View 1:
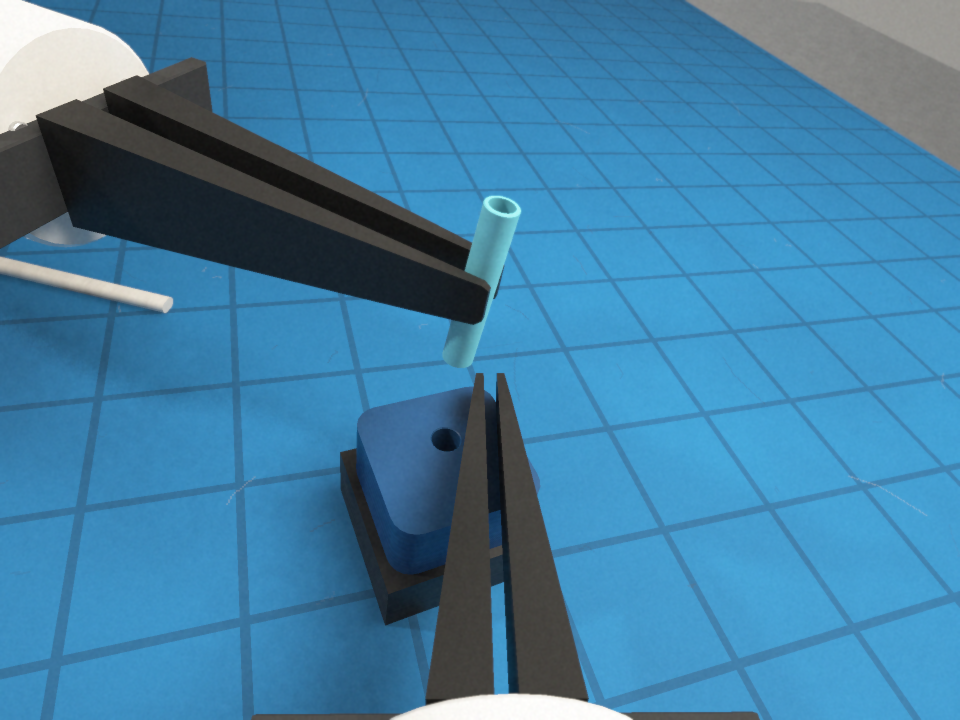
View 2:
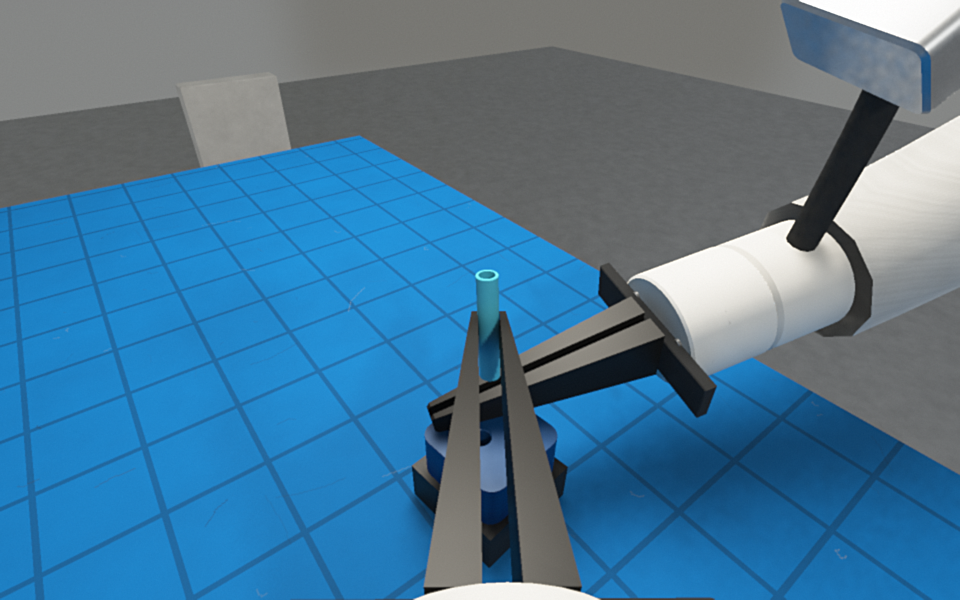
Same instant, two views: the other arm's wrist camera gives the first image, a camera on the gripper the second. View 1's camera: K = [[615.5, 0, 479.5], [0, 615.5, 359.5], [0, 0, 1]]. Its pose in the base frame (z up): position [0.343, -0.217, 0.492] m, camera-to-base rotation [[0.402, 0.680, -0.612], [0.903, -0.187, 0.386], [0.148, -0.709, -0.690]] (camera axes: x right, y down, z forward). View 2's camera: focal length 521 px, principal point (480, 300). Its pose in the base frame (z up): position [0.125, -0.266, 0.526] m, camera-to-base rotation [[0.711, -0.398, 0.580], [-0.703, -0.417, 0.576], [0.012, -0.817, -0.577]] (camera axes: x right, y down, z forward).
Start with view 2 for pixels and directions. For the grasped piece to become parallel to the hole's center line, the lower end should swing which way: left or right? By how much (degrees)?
2.7 degrees left

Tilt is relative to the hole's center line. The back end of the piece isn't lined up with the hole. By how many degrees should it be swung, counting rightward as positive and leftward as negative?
+2.7°

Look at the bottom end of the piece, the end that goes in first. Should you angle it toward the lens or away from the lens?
away

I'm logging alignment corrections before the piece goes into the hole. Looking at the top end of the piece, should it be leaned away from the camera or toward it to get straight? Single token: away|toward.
toward

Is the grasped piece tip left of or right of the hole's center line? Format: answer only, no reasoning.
Right

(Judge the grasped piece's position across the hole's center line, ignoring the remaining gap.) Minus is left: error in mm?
3.0 mm
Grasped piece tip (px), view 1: (457, 356)
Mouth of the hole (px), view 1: (446, 439)
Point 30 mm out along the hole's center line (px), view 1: (457, 372)
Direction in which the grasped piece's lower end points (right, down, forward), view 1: [-0.23, 0.71, 0.67]
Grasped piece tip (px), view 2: (489, 374)
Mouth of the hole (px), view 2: (481, 437)
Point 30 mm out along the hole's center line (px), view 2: (482, 390)
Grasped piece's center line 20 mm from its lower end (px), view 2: (488, 334)
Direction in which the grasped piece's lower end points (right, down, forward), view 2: [0.03, 0.86, 0.51]
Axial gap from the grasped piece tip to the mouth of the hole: 38.9 mm
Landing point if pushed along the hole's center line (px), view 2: (487, 437)
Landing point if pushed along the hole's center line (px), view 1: (442, 445)

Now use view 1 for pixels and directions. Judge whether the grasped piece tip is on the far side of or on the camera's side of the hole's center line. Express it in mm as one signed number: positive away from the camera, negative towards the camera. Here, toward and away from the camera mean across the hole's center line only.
-2.9

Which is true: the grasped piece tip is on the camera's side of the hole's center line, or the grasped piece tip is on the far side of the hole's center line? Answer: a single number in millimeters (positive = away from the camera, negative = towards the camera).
-2.9
